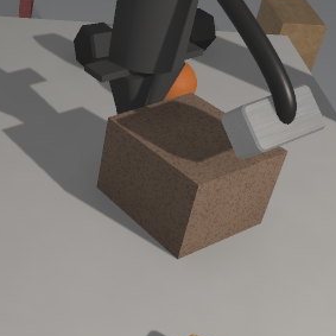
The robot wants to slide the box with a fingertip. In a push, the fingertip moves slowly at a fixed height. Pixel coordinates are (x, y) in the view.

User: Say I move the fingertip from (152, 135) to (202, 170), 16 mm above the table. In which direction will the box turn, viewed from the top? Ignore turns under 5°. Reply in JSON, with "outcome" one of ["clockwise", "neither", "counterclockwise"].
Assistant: {"outcome": "clockwise"}
